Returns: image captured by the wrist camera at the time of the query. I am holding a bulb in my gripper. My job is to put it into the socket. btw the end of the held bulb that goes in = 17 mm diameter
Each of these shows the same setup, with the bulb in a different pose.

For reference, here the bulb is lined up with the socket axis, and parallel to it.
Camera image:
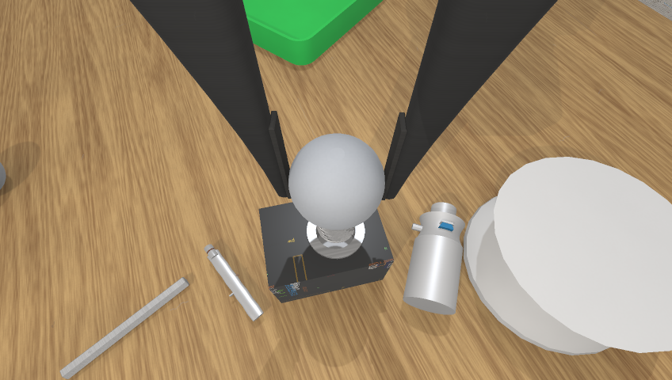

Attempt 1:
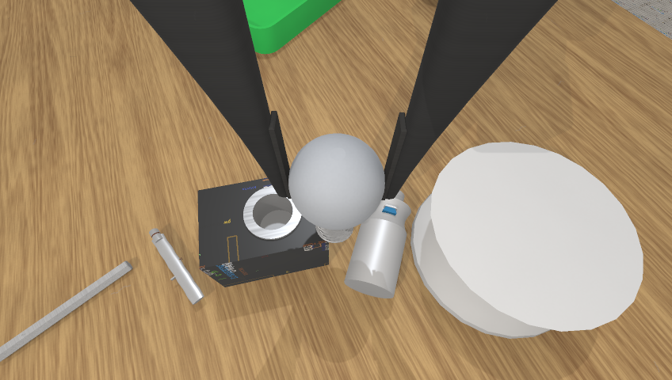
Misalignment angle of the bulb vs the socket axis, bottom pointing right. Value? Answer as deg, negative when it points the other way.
0

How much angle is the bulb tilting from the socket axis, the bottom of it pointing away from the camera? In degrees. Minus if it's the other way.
0

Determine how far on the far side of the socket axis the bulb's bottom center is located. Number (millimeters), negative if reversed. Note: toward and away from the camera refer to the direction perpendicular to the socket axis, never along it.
-12.1

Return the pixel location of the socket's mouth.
x=272, y=211

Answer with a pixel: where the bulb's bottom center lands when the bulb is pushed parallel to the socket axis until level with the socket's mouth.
x=334, y=225
